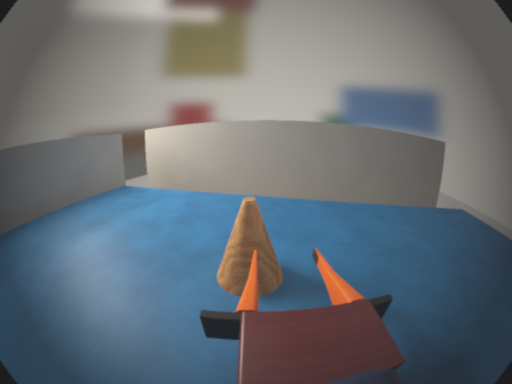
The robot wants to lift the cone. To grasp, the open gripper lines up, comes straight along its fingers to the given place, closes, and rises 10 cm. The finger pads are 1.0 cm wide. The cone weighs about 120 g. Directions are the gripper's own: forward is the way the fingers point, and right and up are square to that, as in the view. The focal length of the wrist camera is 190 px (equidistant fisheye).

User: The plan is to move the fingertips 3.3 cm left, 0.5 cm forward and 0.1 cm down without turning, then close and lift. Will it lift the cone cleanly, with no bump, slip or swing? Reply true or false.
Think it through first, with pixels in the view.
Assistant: Open fingertips: (223, 250) and (278, 251)
Their height above the table: 5.2 cm
Way in: clear.
Between the pads: nothing. They close 0.4 cm short of it.
Answer: false

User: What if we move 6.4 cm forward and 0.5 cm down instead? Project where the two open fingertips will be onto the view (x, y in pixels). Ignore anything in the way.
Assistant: (257, 228) and (298, 228)

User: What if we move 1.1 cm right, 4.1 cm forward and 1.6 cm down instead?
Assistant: (266, 245) and (310, 244)

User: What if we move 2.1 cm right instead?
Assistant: (280, 253) and (332, 250)

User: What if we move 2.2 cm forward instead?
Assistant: (257, 242) and (307, 241)

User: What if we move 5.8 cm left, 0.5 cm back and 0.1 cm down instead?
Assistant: (195, 255) and (252, 257)

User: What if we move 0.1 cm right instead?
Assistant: (258, 253) and (313, 252)

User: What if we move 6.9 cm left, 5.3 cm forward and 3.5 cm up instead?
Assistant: (197, 200) and (243, 200)
